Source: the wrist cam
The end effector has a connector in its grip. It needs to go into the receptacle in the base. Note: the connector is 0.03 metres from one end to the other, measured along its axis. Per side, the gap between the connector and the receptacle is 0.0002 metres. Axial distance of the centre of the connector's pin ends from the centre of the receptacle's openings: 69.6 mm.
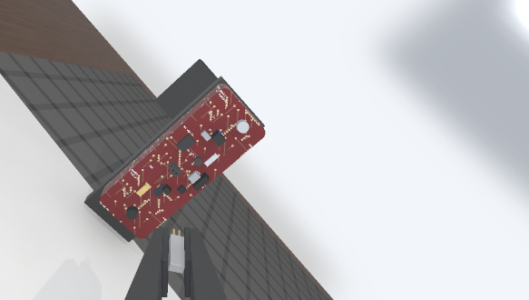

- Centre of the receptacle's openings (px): [174, 172]
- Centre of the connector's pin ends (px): [176, 230]
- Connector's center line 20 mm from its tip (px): [176, 254]
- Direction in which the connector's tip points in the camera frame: [-0.05, -0.28, 0.96]
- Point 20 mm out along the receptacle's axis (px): [174, 185]
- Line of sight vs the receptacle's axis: 22 degrees
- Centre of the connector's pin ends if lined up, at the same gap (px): [174, 228]
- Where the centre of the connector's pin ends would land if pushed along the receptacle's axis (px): [176, 173]

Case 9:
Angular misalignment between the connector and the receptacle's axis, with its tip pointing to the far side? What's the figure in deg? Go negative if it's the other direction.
1

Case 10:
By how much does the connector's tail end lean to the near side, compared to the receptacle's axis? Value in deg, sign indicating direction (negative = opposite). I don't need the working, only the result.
1

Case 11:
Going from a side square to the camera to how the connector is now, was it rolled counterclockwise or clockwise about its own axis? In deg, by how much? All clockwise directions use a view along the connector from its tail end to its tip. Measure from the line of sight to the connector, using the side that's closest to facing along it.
Can't tell exactly from this view: somewhere between 29 degrees clockwise and 15 degrees counterclockwise. A closer look or another angle would help.

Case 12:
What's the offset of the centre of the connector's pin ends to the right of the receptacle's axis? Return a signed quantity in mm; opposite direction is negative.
1

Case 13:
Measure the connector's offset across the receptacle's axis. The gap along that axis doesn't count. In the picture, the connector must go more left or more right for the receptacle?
More left

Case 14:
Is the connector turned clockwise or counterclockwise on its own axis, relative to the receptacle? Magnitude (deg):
Can't tell exactly from this view: probably between 15 degrees counterclockwise and 59 degrees counterclockwise. I'd look again from closer, or from another side.

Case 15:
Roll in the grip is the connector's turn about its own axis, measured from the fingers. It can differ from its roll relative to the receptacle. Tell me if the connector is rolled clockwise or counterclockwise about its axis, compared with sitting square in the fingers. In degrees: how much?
Unclear from this view: somewhere between 31 degrees clockwise and 13 degrees counterclockwise. I'd look again from closer, or from another side.
